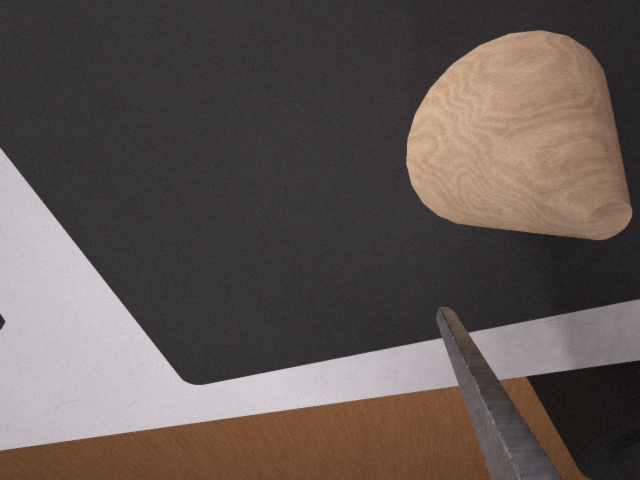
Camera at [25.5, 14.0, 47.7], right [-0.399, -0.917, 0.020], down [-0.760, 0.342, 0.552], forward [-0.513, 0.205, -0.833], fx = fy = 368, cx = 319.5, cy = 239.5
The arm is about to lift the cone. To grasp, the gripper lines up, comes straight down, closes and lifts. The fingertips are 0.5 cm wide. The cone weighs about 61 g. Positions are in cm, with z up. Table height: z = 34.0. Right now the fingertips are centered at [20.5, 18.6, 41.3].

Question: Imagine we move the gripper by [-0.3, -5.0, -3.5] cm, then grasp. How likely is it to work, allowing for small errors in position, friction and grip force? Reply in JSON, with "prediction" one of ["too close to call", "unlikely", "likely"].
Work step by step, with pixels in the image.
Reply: Open fingertips: [221, 186] and [570, 185]
Their height above the table: 3.8 cm
Way in: a finger hits the cone at [617, 227].
Answer: {"prediction": "unlikely"}
